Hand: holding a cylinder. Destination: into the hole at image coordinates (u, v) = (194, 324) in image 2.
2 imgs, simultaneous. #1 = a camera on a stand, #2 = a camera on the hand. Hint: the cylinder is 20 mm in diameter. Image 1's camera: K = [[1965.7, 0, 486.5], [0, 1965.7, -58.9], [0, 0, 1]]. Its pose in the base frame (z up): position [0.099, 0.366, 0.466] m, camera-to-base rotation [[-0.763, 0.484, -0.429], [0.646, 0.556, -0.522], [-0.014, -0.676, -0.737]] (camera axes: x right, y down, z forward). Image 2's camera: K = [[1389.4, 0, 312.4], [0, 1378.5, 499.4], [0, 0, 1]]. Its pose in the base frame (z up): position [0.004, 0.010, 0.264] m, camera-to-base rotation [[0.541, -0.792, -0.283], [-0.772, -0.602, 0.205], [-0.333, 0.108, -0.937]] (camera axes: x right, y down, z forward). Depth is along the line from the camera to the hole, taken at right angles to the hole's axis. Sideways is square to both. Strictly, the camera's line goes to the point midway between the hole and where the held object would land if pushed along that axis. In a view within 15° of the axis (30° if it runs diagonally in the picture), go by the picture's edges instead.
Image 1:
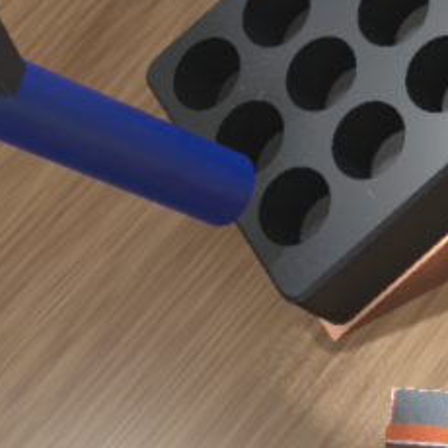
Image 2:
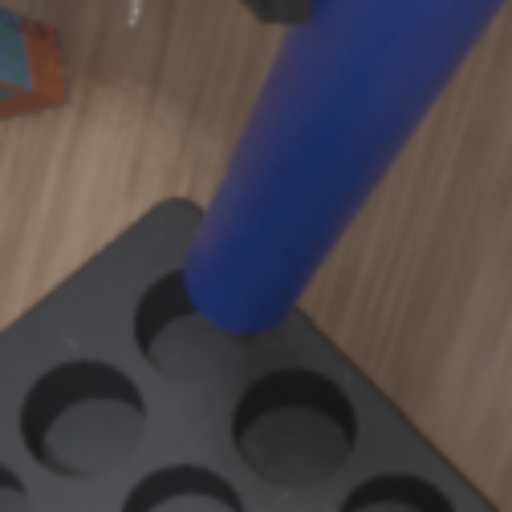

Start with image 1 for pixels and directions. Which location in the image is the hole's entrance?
(294, 206)
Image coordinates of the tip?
(227, 190)
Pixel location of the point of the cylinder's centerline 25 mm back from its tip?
(157, 160)
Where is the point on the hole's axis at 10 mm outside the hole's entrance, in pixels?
(275, 194)
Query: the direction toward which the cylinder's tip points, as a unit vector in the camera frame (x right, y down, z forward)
[0.62, 0.38, 0.68]
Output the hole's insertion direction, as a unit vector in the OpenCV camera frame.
[0.42, 0.41, 0.81]
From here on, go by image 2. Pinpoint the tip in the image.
(242, 277)
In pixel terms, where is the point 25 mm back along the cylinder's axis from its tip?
(276, 216)
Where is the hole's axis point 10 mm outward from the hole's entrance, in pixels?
(191, 303)
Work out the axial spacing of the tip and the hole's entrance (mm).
18.8
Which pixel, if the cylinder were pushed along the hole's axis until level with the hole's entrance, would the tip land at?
(245, 317)
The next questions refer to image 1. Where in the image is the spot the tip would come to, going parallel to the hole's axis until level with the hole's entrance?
(264, 211)
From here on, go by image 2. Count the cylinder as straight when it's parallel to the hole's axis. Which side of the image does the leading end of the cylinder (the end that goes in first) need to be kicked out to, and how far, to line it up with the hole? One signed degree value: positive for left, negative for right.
-13.7°
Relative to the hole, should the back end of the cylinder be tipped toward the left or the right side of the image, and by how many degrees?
Toward the left side, 13.7 degrees
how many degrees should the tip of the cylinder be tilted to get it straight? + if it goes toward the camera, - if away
+2.2°
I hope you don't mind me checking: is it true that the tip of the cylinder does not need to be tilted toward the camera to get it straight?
No
